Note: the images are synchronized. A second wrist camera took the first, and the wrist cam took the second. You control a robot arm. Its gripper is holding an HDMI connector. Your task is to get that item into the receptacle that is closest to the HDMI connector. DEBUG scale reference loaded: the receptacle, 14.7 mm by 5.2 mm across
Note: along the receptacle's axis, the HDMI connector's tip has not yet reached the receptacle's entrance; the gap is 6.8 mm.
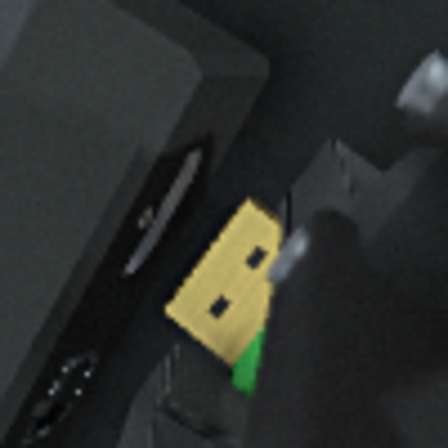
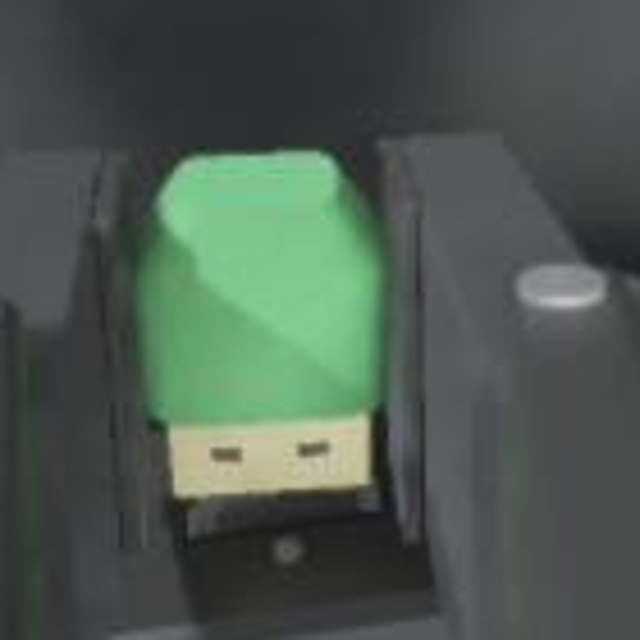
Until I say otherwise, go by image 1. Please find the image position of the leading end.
(211, 252)

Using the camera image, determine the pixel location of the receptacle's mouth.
(164, 212)

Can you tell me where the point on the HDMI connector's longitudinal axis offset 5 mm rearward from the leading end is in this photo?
(250, 284)

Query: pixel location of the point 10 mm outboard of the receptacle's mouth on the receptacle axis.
(248, 265)

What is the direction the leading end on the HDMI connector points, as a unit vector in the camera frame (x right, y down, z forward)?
[-0.78, -0.63, -0.01]

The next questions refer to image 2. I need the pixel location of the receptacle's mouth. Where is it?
(284, 499)

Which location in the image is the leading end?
(271, 470)

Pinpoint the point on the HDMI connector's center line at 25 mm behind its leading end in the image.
(257, 204)

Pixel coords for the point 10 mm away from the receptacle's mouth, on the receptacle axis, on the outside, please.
(264, 408)

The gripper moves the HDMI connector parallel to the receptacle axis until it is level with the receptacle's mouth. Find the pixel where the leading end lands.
(285, 532)

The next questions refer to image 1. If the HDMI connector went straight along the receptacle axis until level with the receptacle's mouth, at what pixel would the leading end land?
(152, 215)

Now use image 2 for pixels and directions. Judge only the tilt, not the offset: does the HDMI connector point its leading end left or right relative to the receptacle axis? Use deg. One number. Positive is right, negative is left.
-7

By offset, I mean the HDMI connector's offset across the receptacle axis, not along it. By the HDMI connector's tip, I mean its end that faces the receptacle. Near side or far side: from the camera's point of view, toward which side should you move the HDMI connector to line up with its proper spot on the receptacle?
Far side
